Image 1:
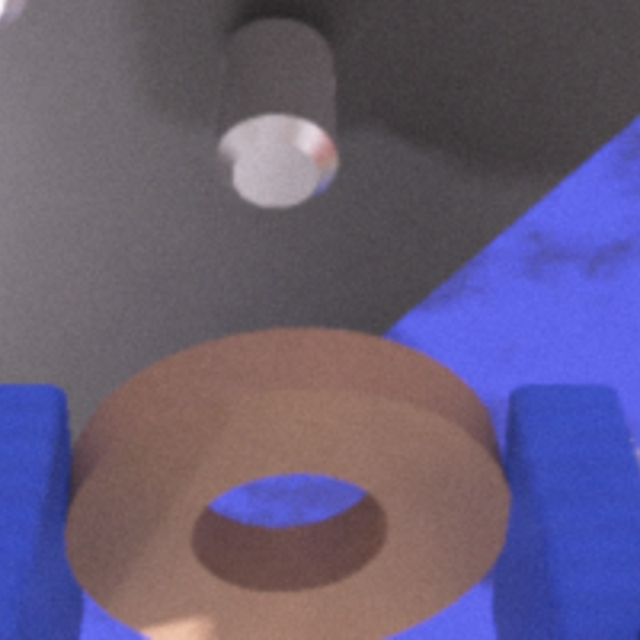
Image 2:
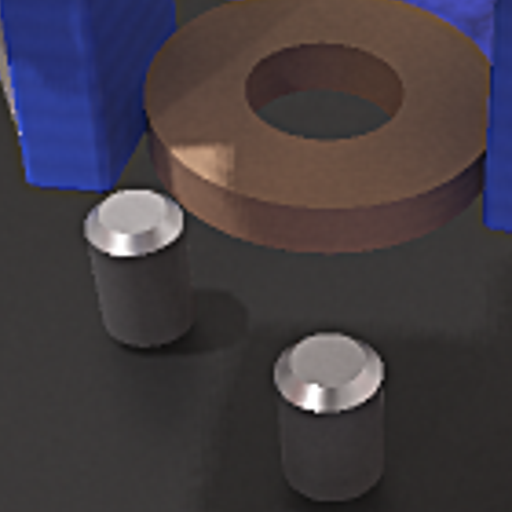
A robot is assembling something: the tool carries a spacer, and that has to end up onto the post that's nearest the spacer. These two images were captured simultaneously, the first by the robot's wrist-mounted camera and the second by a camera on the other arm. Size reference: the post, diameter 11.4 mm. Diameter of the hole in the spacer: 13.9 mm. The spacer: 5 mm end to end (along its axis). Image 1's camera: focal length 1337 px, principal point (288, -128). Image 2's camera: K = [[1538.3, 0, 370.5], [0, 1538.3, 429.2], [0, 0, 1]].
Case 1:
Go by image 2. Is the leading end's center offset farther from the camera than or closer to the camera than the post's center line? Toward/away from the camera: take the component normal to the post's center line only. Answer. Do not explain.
closer
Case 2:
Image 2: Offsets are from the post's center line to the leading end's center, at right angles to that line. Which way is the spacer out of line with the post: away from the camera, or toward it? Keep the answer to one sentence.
It is out of line toward the camera.
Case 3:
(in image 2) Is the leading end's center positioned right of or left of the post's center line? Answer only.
right
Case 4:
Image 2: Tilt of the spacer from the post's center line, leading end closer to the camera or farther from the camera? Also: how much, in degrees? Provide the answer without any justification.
farther, 1°
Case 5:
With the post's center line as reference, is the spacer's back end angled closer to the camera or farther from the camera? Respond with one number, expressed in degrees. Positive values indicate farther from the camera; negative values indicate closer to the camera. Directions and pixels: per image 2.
-1
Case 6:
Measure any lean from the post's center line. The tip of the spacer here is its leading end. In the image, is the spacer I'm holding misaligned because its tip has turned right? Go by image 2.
No
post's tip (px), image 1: (275, 175)
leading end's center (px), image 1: (285, 469)
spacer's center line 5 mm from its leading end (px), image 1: (290, 533)
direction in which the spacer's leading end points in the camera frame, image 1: [-0.07, -0.52, 0.85]
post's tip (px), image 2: (327, 360)
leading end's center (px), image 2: (323, 137)
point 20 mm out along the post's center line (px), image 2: (319, 211)
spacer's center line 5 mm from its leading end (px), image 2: (324, 91)
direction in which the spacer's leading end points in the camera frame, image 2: [-0.04, 0.65, 0.76]
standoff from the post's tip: 29 mm
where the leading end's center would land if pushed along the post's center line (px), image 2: (334, 367)
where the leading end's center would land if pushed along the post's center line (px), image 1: (285, 183)
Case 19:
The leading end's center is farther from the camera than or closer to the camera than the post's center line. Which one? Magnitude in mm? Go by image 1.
farther, 1 mm
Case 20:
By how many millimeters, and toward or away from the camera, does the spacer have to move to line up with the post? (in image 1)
1 mm toward the camera.
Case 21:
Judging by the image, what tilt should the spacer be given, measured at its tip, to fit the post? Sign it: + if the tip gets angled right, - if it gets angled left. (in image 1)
4°
